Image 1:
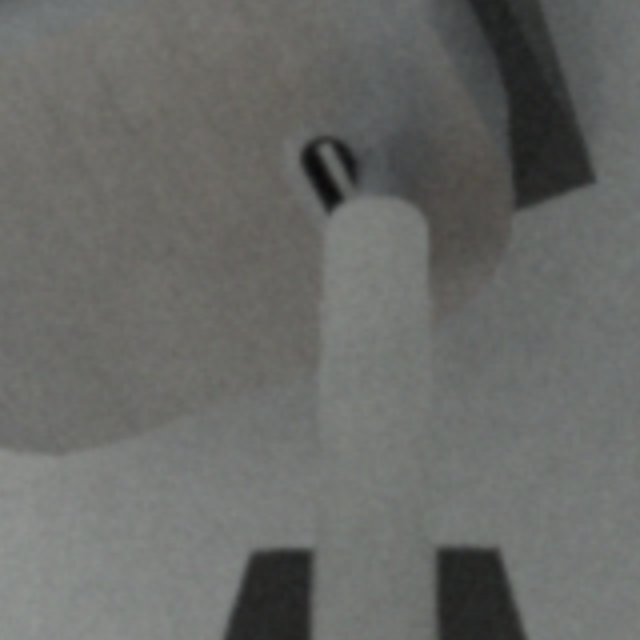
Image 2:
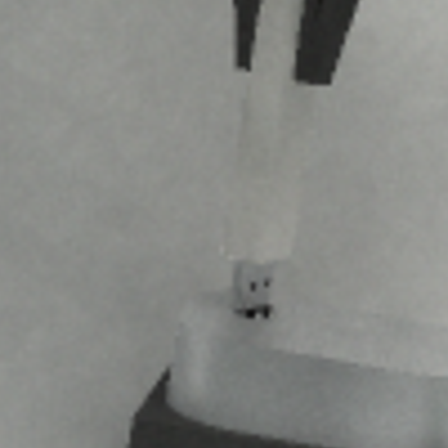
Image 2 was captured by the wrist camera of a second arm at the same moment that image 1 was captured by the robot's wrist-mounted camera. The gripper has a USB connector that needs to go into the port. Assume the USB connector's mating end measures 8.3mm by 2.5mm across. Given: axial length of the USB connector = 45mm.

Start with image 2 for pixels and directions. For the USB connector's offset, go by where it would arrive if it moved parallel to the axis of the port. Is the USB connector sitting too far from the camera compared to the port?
Yes
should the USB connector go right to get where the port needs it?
yes
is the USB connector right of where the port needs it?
no
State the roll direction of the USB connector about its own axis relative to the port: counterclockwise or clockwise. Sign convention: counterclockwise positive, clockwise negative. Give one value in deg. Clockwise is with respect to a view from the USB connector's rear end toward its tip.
-23.6
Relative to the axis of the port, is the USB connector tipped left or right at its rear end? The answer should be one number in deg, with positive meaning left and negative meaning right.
0.0
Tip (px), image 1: (377, 205)
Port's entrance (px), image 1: (346, 195)
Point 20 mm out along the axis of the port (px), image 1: (341, 425)
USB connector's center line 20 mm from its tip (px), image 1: (376, 435)
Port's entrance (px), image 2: (258, 311)
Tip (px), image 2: (248, 306)
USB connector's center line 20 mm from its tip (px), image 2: (271, 160)
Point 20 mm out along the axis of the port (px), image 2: (281, 165)
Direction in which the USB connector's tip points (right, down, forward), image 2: [-0.16, 0.98, 0.11]
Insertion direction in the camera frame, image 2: [-0.16, 0.98, 0.11]
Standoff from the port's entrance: 0.1 mm
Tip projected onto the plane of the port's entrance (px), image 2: (248, 307)
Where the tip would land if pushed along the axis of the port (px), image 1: (377, 203)
